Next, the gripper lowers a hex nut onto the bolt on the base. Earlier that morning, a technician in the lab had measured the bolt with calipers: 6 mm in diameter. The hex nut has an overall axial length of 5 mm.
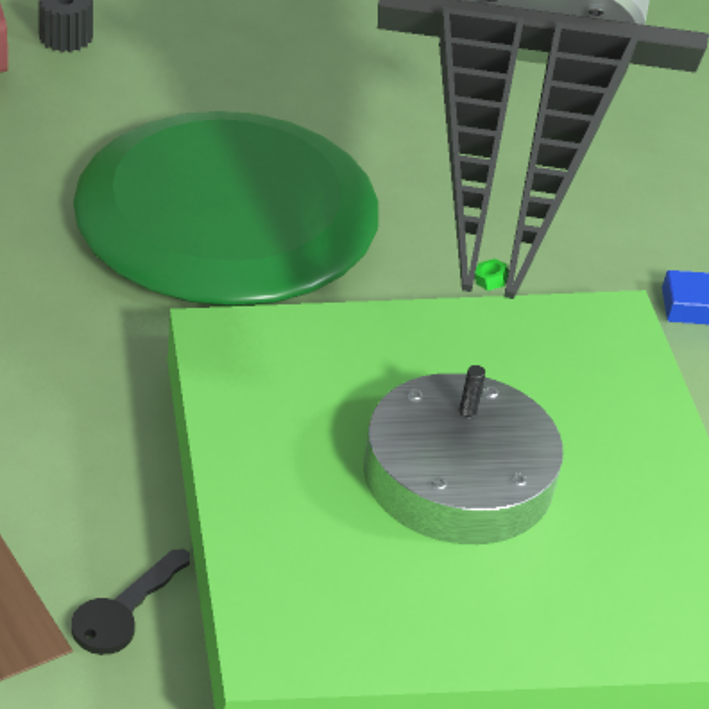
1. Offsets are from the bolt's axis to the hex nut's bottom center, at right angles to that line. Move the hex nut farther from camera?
No

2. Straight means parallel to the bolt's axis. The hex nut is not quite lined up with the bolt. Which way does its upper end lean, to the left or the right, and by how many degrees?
To the left, 17°

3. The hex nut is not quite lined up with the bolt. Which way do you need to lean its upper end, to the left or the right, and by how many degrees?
To the right, 17°
